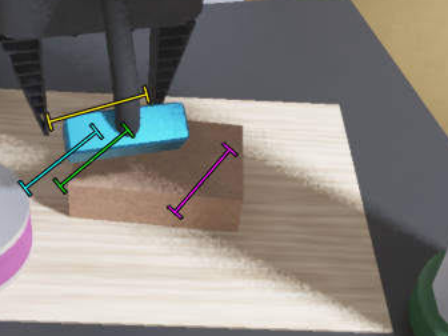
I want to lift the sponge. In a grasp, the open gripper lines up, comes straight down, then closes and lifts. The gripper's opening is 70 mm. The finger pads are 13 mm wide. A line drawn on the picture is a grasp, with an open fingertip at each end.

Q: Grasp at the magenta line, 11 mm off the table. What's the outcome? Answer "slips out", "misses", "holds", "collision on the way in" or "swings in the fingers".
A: collision on the way in
